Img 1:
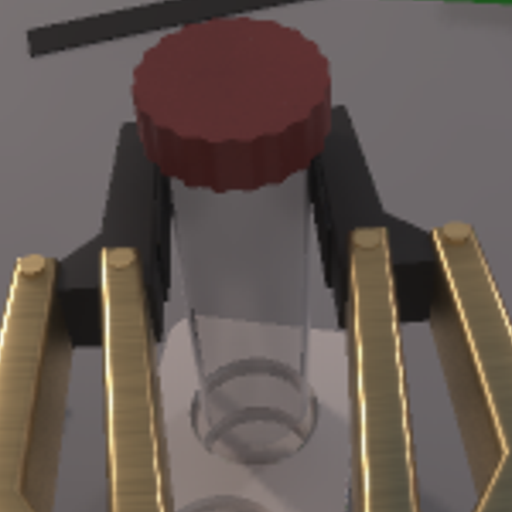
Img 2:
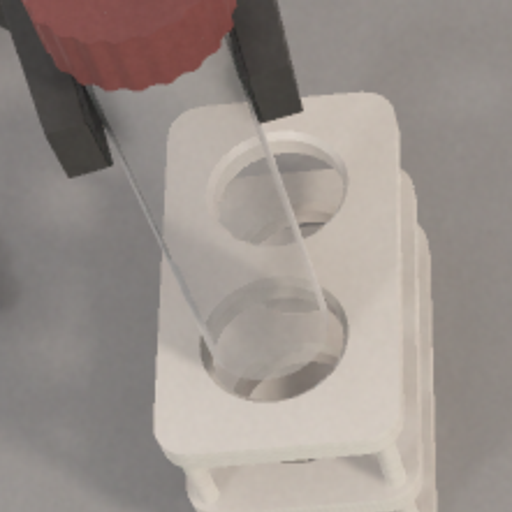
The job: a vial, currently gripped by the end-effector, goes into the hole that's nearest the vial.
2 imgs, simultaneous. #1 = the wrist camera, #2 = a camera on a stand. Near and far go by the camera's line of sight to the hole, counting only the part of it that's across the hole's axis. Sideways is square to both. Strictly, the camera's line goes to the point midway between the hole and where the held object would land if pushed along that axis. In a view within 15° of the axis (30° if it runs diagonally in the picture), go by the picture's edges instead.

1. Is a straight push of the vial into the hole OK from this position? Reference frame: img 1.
Yes. It's lined up and straight, so guide it straight in.
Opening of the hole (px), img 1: [254, 410]
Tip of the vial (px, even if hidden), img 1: [254, 401]
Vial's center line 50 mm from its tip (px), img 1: [246, 287]
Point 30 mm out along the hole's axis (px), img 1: [249, 349]
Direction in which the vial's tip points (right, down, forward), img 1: [0.07, 0.72, 0.69]
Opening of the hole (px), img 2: [274, 338]
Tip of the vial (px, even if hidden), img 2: [268, 329]
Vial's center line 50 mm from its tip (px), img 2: [211, 190]
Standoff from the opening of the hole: 0.42 cm
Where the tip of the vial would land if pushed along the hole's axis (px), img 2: [273, 340]
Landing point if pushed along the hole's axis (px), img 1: [255, 409]
